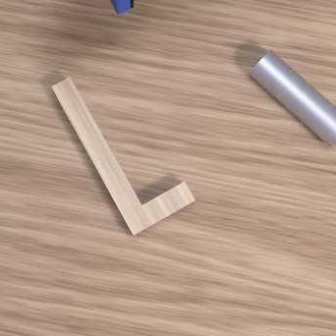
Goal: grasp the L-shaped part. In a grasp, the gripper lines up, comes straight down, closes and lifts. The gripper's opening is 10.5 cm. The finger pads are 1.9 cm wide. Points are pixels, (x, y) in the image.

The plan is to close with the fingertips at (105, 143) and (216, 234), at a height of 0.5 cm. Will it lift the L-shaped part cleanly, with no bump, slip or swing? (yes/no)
no
